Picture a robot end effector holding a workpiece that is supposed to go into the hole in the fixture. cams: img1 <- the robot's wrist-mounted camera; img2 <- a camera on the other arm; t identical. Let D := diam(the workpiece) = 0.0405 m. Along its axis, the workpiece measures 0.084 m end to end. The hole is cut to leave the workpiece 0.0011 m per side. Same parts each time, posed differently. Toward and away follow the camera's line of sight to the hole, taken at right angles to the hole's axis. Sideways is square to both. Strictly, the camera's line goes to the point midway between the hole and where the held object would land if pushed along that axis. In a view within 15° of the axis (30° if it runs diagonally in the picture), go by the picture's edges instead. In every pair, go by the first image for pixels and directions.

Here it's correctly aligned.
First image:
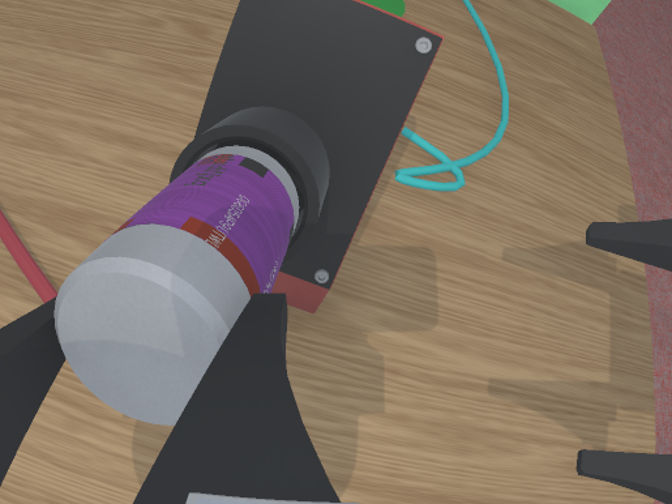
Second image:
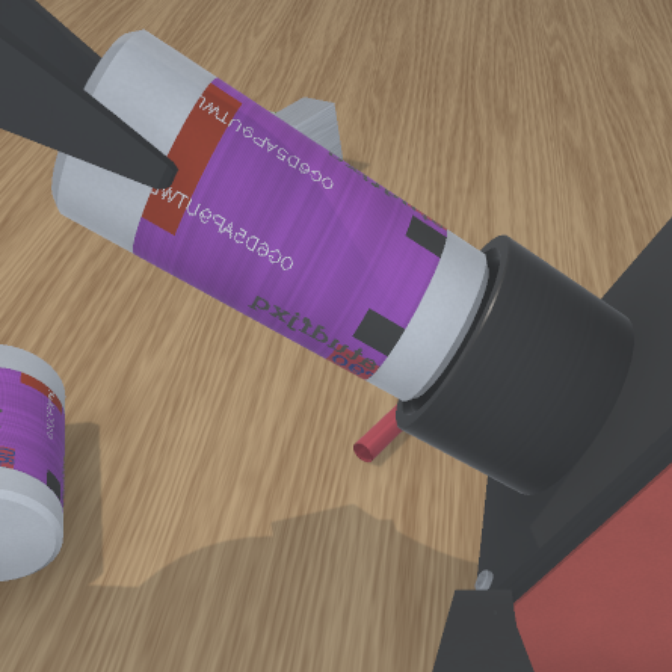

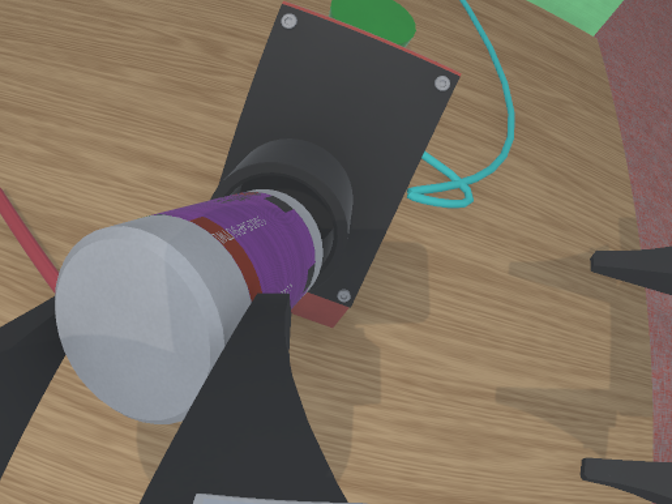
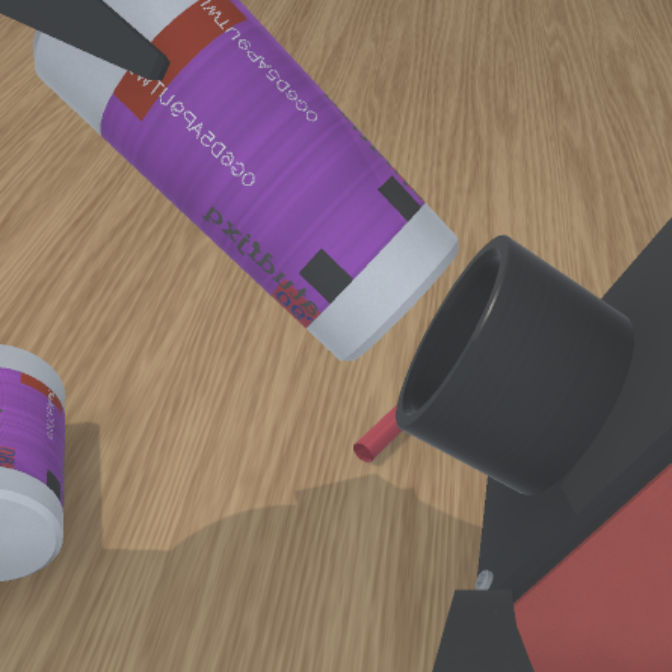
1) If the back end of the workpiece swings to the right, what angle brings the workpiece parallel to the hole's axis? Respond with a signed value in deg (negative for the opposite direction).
12
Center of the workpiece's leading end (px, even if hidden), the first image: [266, 248]
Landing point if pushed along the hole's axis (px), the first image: [273, 234]
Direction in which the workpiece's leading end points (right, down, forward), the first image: [0.11, -0.23, 0.97]

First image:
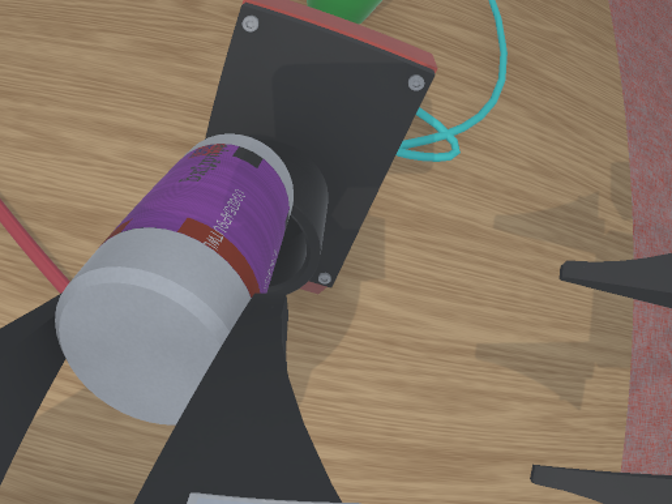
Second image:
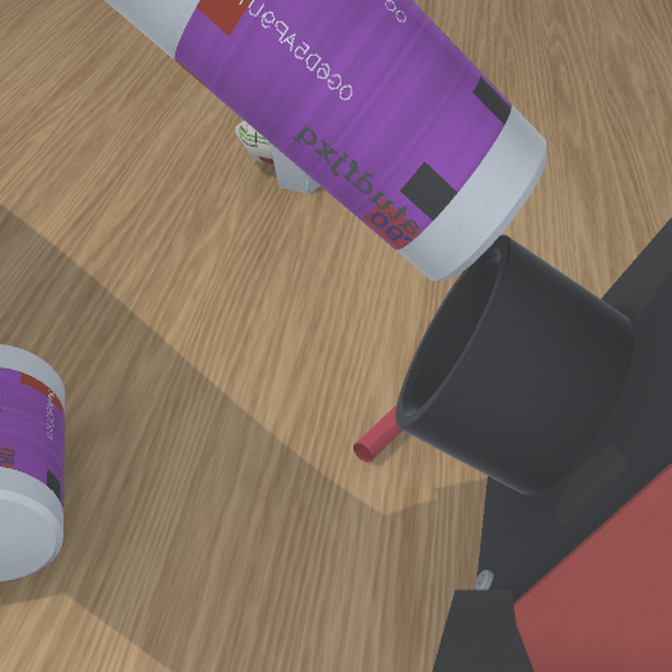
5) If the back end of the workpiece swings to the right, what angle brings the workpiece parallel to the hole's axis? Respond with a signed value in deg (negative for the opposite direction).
3
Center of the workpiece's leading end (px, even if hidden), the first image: [234, 190]
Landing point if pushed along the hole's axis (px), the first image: [238, 182]
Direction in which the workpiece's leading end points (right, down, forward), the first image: [-0.02, -0.52, 0.85]

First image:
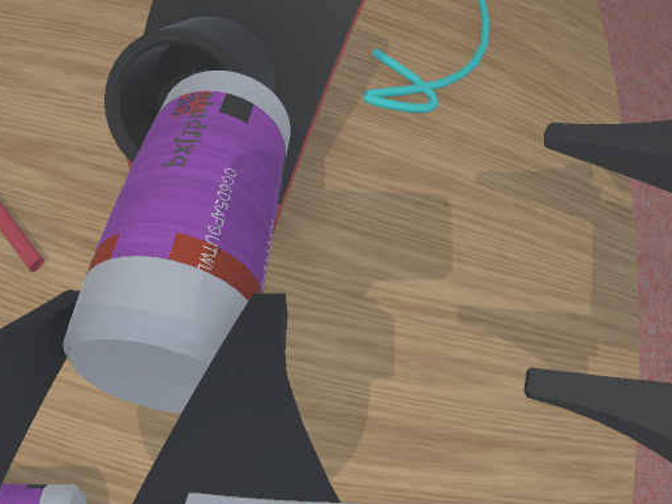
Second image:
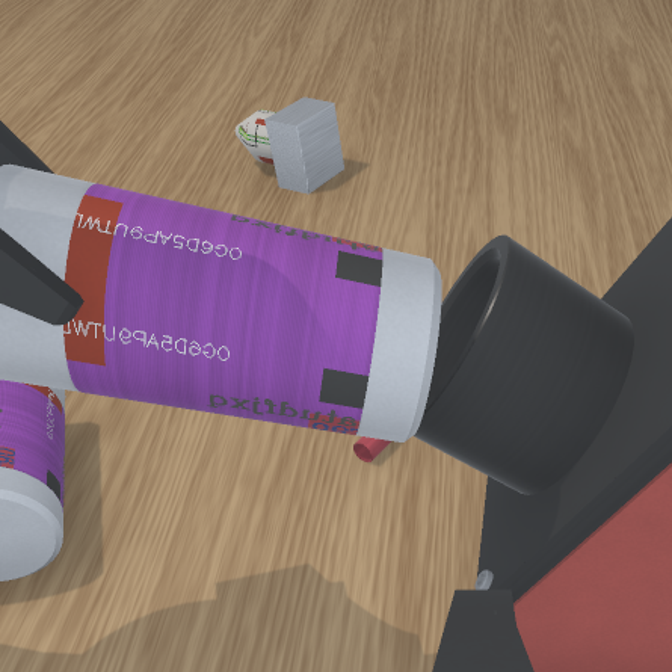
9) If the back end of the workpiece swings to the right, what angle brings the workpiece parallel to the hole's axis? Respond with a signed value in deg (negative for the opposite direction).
0
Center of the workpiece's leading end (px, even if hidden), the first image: [226, 123]
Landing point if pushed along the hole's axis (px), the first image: [231, 117]
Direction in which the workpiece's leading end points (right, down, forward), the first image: [-0.01, -0.80, 0.60]

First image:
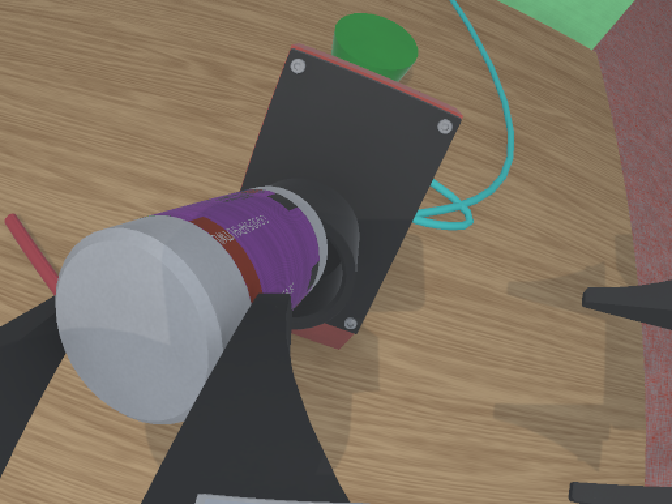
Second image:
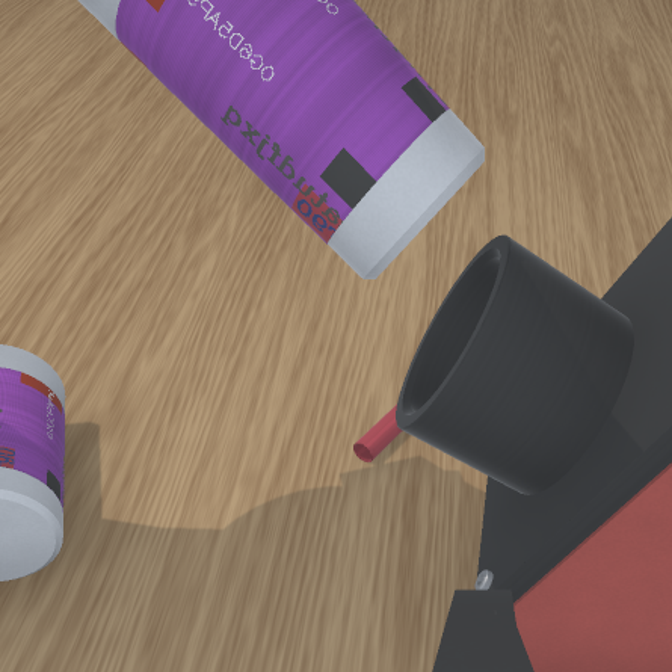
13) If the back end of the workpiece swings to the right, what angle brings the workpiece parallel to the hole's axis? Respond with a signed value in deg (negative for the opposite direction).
13
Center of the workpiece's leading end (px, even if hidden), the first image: [271, 245]
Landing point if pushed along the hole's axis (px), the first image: [279, 226]
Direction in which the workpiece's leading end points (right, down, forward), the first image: [0.14, -0.24, 0.96]

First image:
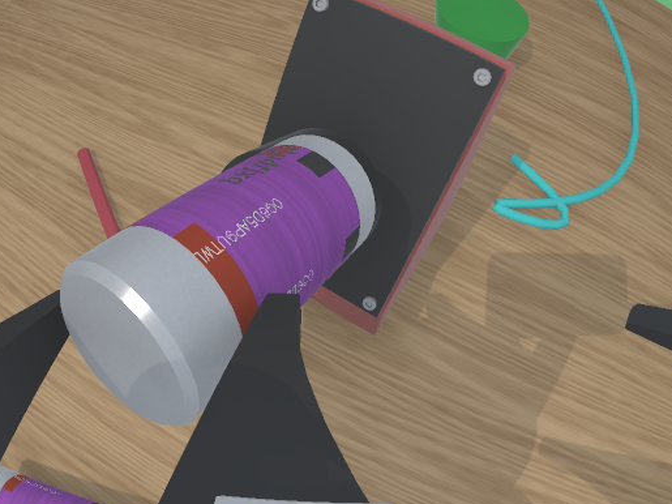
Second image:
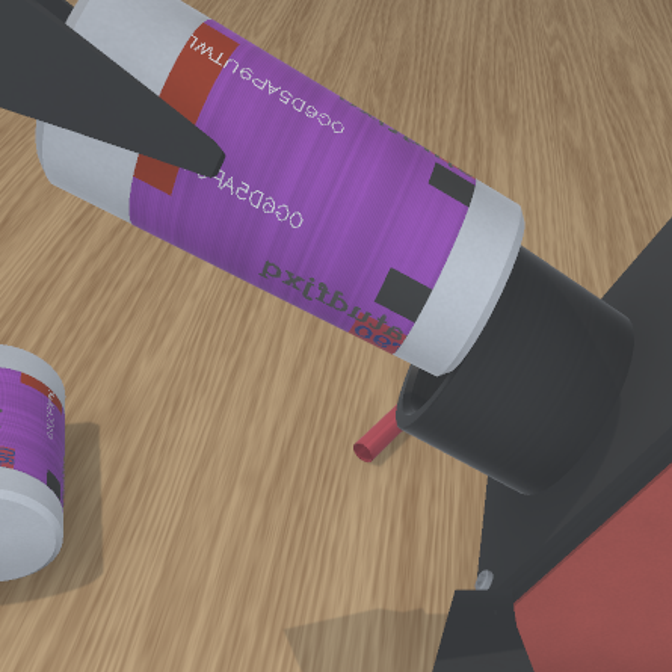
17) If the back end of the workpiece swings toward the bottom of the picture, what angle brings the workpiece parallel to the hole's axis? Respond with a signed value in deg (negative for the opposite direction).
-1
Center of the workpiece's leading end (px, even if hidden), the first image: [318, 195]
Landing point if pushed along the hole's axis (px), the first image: [321, 193]
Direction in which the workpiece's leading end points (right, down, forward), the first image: [0.40, -0.48, 0.79]
